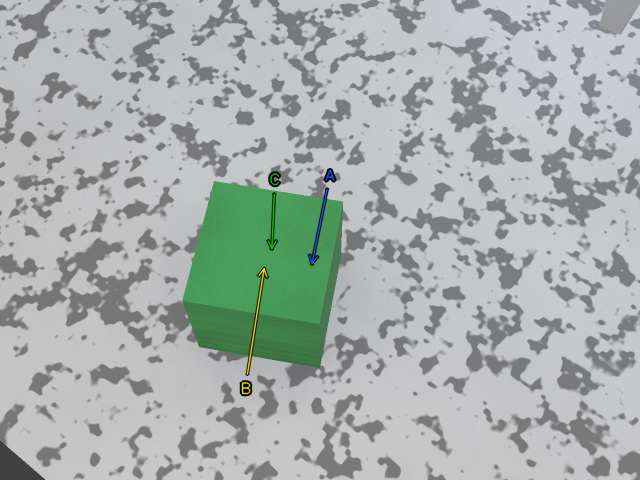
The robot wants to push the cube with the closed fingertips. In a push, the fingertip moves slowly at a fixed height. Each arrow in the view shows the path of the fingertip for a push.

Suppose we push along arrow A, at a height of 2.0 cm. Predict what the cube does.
It slides, and turns clockwise by about 30° (seen from above).
